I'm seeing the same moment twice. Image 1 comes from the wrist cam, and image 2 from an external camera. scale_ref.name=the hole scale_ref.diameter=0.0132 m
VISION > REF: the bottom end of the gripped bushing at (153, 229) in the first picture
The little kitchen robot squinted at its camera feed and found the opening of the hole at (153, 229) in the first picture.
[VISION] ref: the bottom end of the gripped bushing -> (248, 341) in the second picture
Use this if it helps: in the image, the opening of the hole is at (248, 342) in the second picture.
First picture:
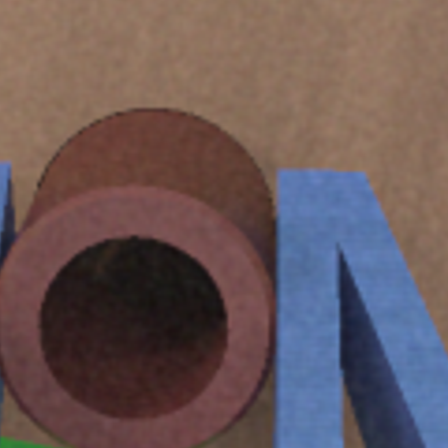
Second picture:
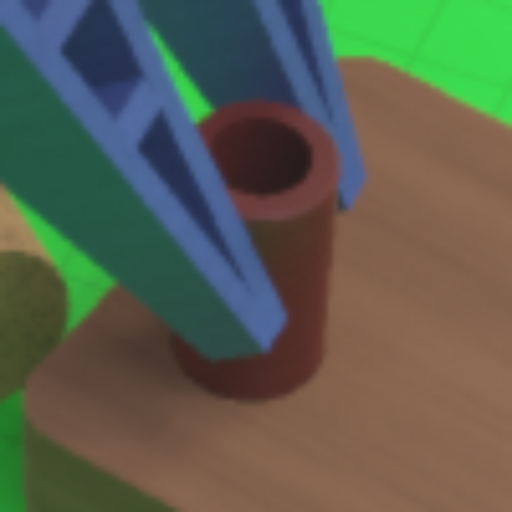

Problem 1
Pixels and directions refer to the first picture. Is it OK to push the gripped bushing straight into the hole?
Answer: Yes. It's lined up and straight, so guide it straight in.
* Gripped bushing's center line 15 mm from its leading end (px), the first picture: (140, 296)
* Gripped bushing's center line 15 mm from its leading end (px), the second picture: (256, 211)
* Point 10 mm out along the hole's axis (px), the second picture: (253, 257)
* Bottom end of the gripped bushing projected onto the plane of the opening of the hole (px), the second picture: (248, 343)
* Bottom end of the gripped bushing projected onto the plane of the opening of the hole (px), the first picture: (154, 228)
